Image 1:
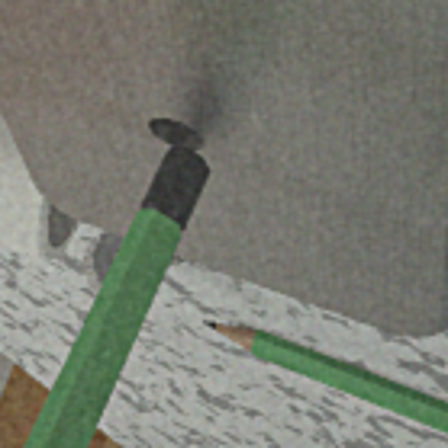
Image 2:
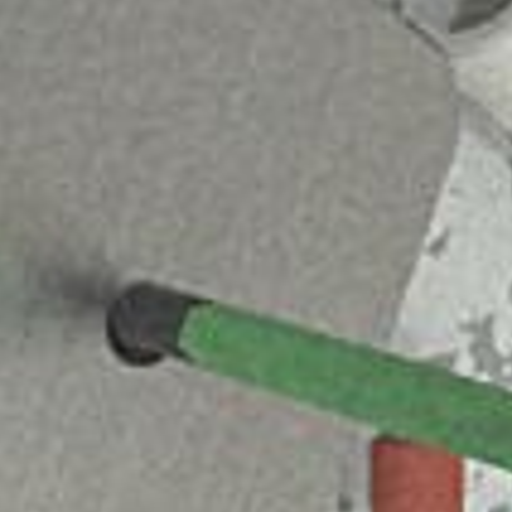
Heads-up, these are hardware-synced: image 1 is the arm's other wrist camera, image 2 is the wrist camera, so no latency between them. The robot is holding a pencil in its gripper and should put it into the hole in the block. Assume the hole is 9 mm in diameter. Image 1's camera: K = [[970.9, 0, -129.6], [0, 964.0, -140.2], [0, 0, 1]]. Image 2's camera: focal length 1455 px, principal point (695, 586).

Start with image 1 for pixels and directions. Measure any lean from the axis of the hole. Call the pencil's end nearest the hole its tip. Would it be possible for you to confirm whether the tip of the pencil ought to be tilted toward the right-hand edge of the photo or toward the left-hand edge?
It ought to be tilted toward the left-hand edge.

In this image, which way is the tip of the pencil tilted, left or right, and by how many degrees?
Right, 4 degrees
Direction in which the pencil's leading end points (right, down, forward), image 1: [0.55, -0.66, 0.52]

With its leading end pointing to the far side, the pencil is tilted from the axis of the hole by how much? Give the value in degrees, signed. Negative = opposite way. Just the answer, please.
1

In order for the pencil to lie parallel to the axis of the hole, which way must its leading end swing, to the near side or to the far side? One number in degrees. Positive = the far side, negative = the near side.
-1
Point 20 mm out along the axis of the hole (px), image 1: (133, 246)

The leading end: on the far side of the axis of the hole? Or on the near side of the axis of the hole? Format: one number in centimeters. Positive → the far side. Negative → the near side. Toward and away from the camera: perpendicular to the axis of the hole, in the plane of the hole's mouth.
0.0

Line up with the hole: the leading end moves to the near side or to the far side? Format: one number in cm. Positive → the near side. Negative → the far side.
0.0
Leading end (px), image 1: (190, 157)
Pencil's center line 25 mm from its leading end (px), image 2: (287, 359)
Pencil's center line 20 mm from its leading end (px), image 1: (139, 266)

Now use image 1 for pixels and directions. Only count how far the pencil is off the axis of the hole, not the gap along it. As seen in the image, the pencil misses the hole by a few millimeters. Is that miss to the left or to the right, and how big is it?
To the right, 3 mm

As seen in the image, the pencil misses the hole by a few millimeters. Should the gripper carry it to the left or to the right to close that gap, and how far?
To the left, 3 mm
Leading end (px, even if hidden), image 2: (137, 311)
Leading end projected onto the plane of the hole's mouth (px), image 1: (195, 144)
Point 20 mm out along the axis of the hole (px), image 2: (251, 355)
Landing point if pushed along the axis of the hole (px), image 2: (124, 308)
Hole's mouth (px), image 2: (142, 328)
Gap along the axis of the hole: 0.3 cm
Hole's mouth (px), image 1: (176, 134)

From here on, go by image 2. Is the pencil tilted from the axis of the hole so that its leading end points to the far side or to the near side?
Near side

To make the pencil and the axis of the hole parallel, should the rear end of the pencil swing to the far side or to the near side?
Near side

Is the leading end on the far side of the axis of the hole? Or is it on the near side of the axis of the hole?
Near side

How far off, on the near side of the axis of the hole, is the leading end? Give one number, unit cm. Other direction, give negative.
0.3
